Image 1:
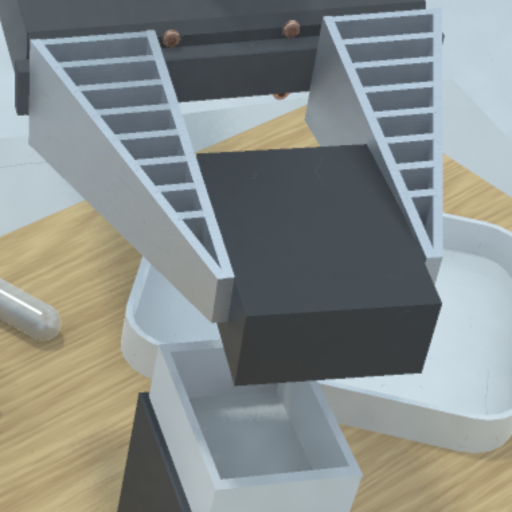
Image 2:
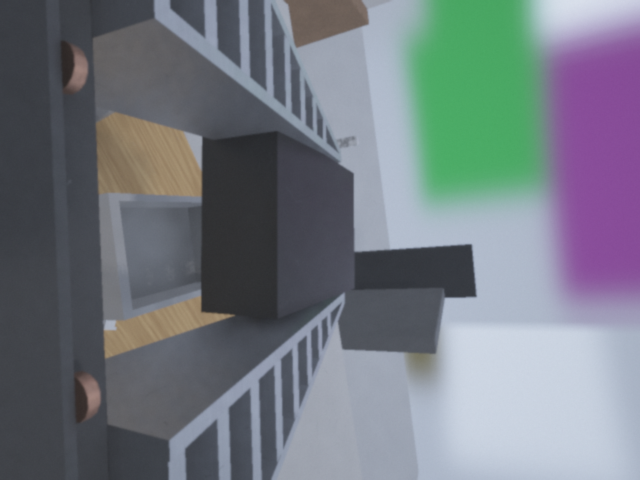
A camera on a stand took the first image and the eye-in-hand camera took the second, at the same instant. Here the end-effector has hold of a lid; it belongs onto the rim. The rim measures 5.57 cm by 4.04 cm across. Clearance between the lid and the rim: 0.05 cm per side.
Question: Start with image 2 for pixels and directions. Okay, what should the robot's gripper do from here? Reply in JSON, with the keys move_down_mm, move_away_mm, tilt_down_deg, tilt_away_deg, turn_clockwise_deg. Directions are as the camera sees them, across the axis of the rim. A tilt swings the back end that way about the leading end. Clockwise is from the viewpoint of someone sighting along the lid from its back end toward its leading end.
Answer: {"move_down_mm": 4.1, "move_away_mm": 1.4, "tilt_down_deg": -4, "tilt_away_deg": -1, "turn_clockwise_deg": -5}
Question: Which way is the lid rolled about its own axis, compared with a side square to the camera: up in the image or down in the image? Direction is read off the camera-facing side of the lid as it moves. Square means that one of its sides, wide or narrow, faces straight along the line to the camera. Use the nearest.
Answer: Up
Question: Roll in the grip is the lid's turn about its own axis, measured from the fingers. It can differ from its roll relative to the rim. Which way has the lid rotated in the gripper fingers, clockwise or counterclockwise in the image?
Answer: Clockwise
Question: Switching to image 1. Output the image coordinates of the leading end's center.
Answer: [299, 295]
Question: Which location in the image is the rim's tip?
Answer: [257, 407]
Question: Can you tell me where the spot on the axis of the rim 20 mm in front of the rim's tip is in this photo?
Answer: [271, 352]
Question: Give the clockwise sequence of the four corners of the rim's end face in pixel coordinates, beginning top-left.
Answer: [158, 344], [294, 333], [362, 474], [215, 489]
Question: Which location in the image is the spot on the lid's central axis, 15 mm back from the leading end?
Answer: [308, 249]
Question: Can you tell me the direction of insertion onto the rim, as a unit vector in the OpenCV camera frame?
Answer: [-0.08, 0.69, 0.72]
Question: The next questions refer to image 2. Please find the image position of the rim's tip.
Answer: [183, 247]
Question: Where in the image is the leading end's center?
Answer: [263, 228]
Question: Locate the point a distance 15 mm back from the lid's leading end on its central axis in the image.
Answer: [303, 227]
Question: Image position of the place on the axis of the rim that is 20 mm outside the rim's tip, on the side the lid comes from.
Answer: [225, 244]
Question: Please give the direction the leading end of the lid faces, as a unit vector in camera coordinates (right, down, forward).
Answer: [-0.93, 0.01, 0.37]
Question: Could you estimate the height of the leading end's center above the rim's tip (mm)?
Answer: 37.9
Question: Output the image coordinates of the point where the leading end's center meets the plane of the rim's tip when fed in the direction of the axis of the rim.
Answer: [179, 237]
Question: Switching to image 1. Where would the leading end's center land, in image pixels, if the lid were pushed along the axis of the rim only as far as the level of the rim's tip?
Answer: [269, 402]
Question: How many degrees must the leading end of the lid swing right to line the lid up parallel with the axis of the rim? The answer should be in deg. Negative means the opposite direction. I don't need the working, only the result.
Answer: -3.1
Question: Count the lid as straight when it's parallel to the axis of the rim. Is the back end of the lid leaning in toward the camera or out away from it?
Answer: toward
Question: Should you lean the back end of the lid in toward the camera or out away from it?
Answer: away
